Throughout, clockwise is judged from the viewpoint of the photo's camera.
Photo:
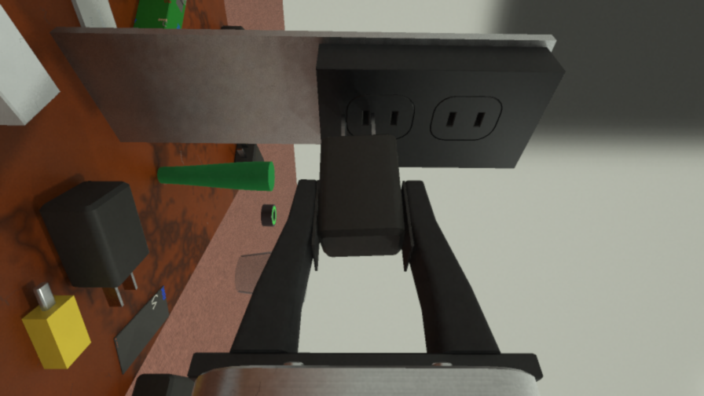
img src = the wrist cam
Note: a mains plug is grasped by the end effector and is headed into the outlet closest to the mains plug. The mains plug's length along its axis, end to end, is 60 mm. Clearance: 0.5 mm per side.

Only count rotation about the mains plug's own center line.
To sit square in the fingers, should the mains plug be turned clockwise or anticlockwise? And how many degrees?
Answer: Clockwise, 4 degrees
